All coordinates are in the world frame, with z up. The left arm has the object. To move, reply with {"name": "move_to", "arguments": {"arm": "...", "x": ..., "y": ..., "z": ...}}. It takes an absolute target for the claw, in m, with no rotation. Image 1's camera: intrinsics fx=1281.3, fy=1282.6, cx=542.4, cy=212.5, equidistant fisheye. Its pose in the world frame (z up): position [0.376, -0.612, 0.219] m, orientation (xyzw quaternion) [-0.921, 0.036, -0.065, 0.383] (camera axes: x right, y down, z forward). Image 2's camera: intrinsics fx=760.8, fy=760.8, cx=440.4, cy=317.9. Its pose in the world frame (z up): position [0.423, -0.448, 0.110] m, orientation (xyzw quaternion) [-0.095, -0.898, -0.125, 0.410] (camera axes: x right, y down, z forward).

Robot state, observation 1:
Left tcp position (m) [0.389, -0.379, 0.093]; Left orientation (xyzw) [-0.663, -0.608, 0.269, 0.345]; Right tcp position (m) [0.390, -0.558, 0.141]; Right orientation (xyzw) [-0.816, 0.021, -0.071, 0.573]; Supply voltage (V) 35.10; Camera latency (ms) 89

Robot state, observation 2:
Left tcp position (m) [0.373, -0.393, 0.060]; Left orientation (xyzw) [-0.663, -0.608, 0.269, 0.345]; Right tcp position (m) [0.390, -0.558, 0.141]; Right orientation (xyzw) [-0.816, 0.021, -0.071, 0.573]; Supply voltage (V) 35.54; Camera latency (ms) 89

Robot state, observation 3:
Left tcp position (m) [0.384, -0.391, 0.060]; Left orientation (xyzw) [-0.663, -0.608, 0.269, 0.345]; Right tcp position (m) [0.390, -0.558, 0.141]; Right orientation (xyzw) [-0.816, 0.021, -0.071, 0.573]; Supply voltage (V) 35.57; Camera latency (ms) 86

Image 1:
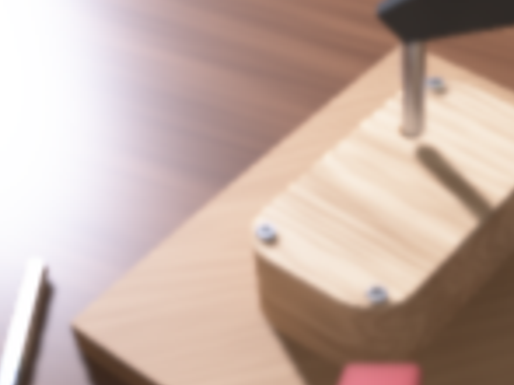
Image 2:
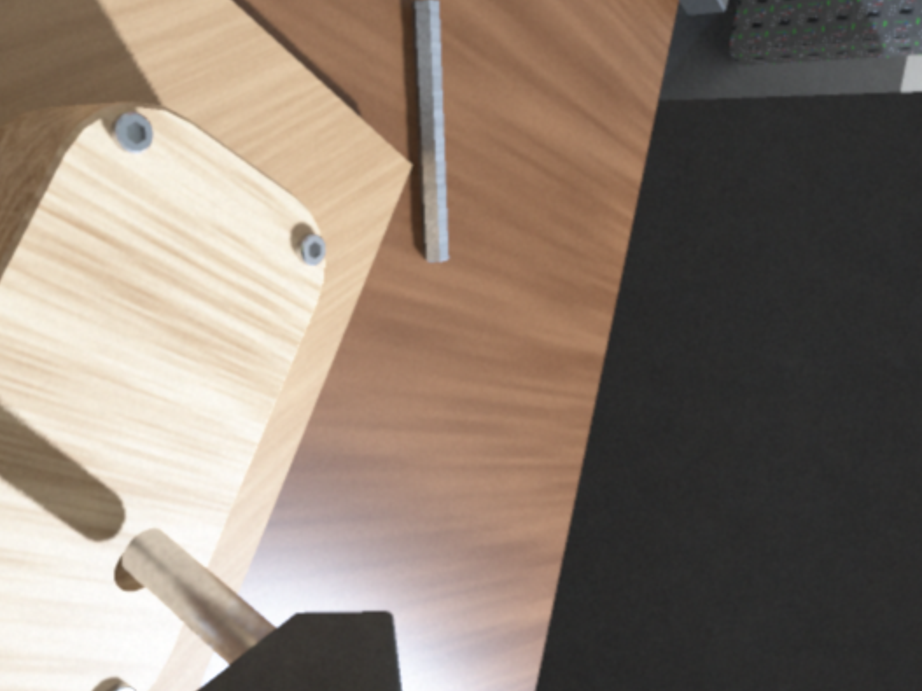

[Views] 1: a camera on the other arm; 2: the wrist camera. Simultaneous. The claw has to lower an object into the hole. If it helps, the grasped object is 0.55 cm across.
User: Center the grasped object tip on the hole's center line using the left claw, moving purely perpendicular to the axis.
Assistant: {"name": "move_to", "arguments": {"arm": "left", "x": 0.384, "y": -0.387, "z": 0.060}}
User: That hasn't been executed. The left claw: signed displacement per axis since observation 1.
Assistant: [-0.005, -0.012, -0.033]
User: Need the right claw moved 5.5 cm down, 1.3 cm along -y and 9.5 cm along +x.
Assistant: {"name": "move_to", "arguments": {"arm": "right", "x": 0.485, "y": -0.571, "z": 0.086}}
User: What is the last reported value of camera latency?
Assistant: 86 ms
